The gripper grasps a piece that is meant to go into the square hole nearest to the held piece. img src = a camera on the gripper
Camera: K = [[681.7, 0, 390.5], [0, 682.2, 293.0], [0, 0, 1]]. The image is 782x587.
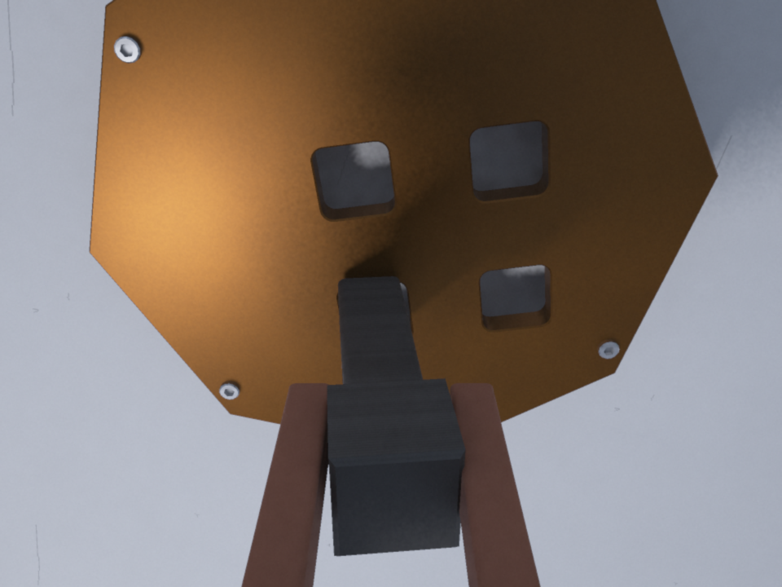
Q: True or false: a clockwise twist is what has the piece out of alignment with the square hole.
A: True

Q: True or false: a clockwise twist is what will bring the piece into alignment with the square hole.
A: False

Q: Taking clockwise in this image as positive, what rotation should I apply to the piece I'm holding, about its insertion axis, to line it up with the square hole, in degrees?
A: -7°

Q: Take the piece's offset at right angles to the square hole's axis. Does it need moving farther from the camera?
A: Yes.

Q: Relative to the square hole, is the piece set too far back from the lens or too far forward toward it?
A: Too far forward toward the lens, 4 mm.

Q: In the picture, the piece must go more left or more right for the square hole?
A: More right

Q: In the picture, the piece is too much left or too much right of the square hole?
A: Too much left

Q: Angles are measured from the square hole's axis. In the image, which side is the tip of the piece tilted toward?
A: Left
